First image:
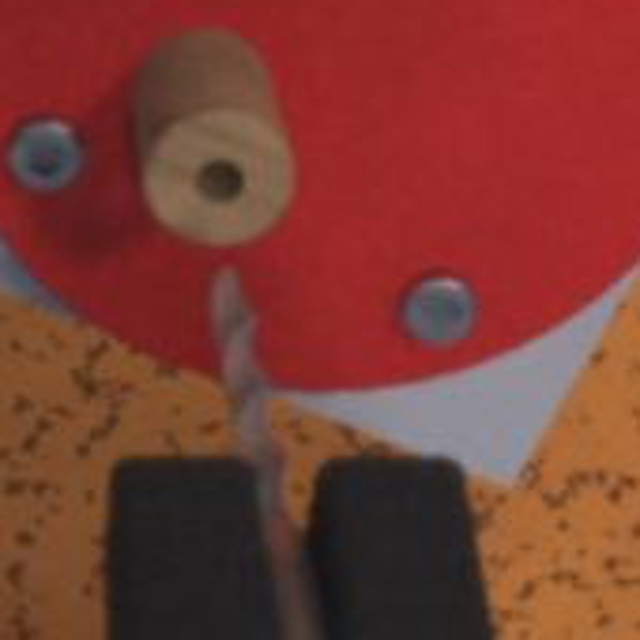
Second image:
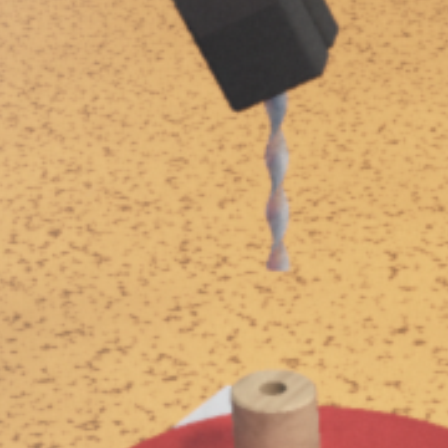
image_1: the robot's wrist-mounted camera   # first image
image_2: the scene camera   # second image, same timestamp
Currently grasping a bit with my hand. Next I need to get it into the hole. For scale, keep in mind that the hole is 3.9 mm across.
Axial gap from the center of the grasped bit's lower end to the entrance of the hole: 17.5 mm
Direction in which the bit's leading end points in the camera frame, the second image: [0.06, 0.95, 0.32]
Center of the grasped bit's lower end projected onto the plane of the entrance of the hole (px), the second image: (285, 384)
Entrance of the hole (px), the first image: (219, 181)
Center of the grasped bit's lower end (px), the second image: (277, 269)
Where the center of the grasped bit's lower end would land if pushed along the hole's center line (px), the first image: (204, 163)
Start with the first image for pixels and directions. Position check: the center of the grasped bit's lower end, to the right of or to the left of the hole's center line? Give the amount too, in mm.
0.9 mm left
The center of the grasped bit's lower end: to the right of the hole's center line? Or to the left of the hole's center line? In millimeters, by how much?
0.9 mm left
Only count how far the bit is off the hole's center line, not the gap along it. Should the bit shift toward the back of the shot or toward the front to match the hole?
Toward the back
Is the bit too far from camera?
No
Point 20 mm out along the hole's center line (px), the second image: (263, 255)
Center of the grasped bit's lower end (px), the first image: (228, 287)
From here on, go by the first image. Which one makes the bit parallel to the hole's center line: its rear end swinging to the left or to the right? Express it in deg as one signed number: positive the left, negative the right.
0
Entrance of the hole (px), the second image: (272, 388)
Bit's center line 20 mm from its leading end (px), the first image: (261, 456)
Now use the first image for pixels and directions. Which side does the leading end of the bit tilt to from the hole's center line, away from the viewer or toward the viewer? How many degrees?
3° away
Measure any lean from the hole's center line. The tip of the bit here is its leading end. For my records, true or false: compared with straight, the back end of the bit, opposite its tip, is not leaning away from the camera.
True
